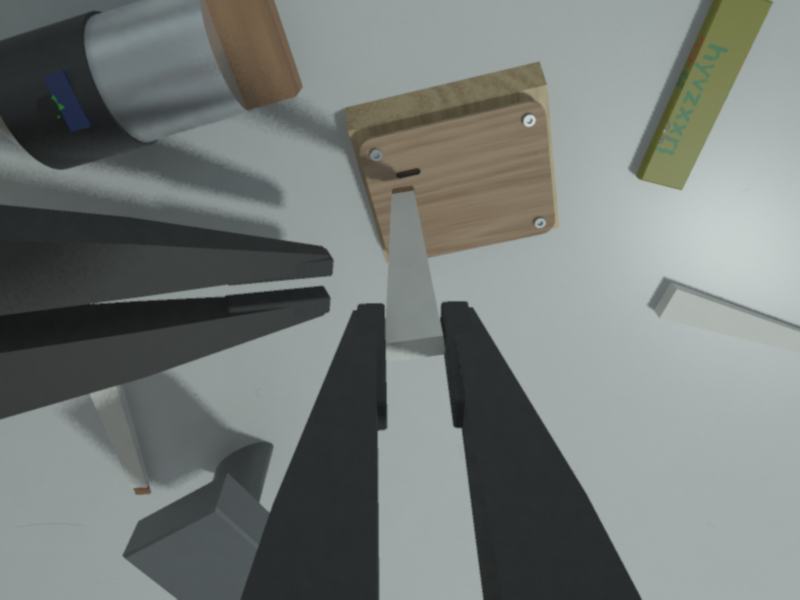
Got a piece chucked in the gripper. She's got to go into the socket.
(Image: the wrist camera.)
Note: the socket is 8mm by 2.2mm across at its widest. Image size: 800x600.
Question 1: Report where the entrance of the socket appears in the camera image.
x=408, y=173
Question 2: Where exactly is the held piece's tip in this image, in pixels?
x=402, y=189
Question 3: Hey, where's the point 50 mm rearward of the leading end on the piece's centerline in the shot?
x=409, y=276
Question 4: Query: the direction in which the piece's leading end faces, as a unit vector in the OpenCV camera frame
[-0.03, -0.61, 0.79]
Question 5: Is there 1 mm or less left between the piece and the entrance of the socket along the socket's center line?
No
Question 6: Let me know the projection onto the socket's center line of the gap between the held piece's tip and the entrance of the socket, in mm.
5.2 mm
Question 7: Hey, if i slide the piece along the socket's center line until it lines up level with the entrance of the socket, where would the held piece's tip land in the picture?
x=402, y=181
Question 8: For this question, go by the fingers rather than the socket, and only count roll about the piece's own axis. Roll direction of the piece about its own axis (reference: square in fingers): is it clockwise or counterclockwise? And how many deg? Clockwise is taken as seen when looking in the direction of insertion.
Counterclockwise, 8 degrees
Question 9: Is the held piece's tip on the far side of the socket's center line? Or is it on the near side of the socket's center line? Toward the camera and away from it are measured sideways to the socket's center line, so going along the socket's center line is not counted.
Far side
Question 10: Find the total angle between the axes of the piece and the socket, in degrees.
0 degrees
